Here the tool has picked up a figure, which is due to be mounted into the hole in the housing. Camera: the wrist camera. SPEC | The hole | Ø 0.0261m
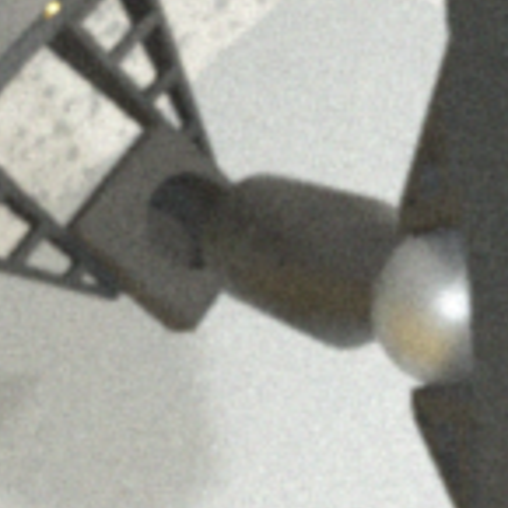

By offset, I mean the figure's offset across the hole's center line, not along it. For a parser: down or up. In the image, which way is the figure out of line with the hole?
down
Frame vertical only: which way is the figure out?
Toward the bottom
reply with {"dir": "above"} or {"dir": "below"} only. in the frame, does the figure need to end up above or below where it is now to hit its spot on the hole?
{"dir": "above"}
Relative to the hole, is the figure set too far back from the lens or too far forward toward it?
Too far forward toward the lens, 14.8 mm.
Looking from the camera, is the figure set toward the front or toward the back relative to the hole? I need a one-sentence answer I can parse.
It is set toward the front.
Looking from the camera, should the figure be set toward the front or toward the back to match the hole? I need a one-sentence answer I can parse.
It should be set toward the back.
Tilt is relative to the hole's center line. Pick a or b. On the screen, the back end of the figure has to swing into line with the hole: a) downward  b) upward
b
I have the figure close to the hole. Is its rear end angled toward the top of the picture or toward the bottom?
Bottom
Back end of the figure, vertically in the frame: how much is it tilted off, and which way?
17°, down
